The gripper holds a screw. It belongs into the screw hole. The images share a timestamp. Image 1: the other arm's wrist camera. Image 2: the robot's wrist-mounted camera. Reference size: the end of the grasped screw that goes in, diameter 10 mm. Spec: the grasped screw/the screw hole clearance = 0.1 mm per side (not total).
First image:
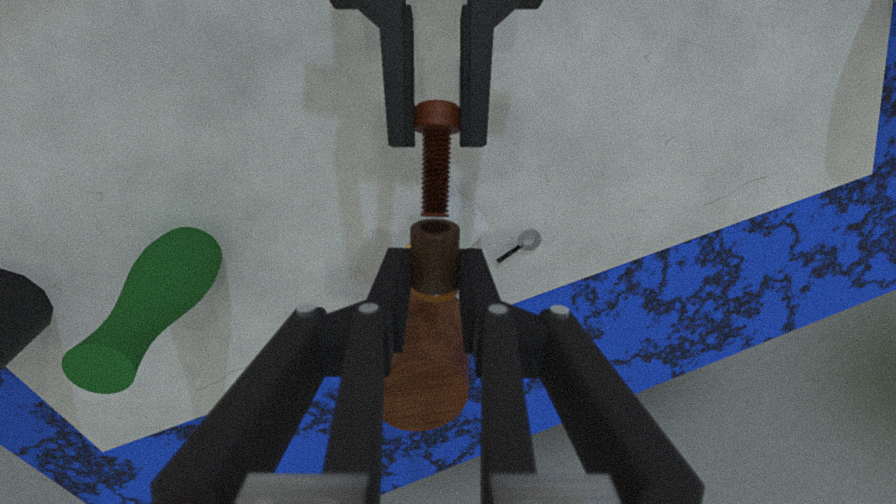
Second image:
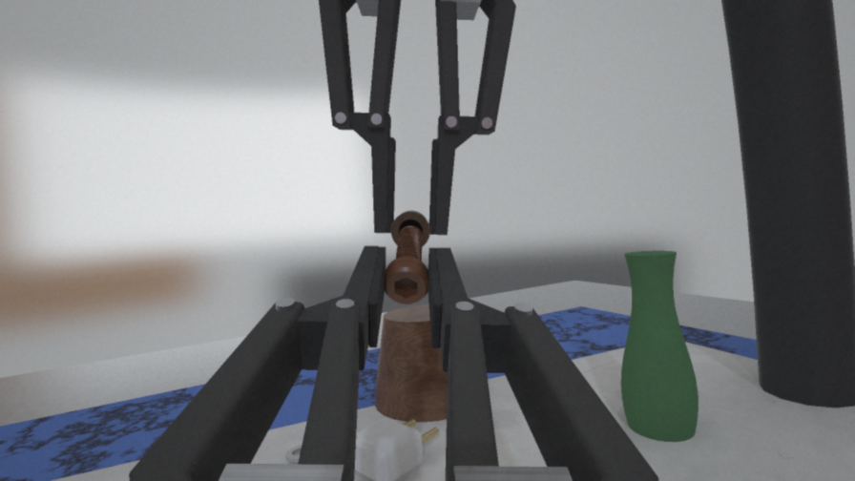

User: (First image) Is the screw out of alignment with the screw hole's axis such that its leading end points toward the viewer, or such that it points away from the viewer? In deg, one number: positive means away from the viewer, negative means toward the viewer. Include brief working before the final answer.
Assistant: If it were straight, the screw would be seen about 69° from end-on
It's seen about 93° from end-on
Its back end leans 93 - 69 = 24° away from the viewer, so its leading end points toward the viewer
So: -24
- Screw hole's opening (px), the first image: (435, 227)
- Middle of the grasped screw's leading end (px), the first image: (434, 216)
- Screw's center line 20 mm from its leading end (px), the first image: (436, 156)
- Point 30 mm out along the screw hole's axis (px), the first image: (435, 136)
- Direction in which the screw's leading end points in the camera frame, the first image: [-0.03, 1.00, 0.01]
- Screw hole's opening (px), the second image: (410, 231)
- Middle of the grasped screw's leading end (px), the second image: (410, 235)
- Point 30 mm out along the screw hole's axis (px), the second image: (409, 237)
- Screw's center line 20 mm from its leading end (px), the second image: (408, 261)
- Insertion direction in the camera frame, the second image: [-0.01, -0.07, 1.00]
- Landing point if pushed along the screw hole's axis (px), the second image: (410, 235)
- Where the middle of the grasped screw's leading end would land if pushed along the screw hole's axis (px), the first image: (434, 225)
